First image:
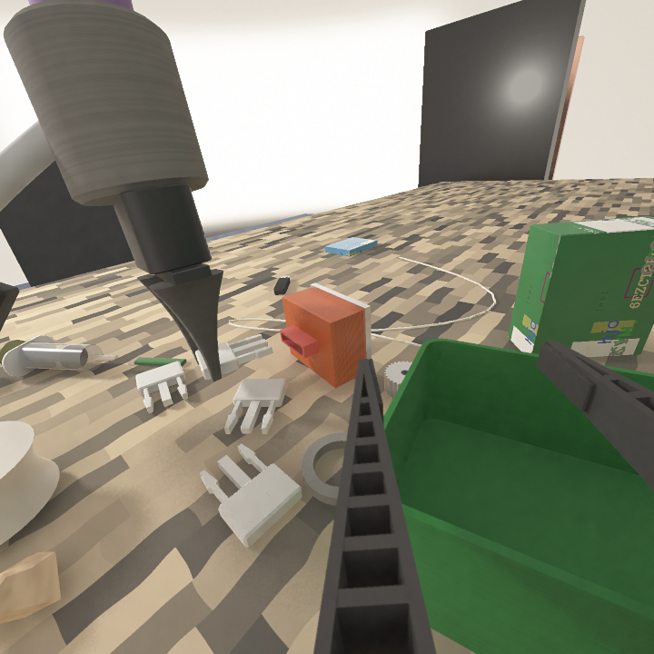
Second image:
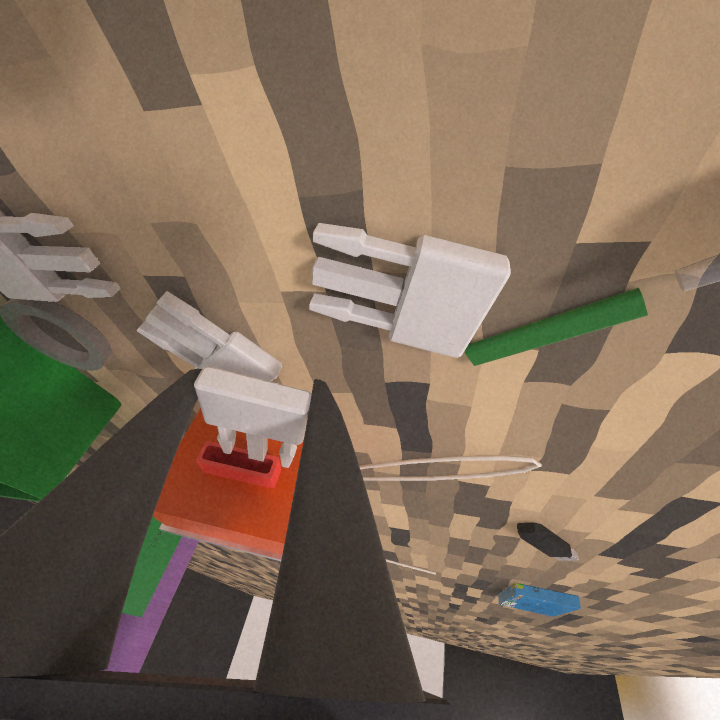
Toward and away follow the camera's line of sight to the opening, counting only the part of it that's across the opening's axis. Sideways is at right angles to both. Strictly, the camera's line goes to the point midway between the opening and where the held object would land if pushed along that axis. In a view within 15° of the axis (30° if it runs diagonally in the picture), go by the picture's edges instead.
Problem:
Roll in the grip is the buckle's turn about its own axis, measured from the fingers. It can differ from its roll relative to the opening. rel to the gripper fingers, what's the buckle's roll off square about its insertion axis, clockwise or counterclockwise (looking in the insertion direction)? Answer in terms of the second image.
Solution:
clockwise
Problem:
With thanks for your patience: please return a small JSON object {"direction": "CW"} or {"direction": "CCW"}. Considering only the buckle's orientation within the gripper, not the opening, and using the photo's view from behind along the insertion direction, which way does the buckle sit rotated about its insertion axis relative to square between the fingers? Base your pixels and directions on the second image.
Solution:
{"direction": "CW"}
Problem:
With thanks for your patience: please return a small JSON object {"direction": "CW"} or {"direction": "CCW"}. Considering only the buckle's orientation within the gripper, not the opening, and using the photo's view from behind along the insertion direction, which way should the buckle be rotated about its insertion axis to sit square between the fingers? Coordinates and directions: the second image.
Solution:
{"direction": "CCW"}
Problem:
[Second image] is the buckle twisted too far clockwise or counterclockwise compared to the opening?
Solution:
counterclockwise
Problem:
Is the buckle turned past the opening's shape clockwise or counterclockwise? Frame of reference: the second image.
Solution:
counterclockwise
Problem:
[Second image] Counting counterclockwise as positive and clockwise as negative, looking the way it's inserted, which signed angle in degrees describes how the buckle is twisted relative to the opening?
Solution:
3°
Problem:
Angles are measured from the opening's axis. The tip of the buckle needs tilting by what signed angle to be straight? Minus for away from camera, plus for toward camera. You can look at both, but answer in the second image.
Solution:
+5°
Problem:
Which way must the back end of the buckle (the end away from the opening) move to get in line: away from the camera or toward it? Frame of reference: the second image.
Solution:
Away from the camera
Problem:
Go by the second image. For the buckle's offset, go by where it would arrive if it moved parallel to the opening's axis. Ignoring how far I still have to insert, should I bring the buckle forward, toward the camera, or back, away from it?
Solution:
I should bring it back.
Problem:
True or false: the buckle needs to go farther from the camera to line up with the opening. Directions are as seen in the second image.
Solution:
True
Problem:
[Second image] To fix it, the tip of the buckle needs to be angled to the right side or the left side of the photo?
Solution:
It needs to be angled to the right side.
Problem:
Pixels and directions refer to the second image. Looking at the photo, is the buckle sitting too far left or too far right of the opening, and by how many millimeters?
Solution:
Too far right, 7 mm
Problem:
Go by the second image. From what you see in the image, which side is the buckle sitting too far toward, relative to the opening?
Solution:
The right
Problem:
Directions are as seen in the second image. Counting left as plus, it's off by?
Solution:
-7 mm
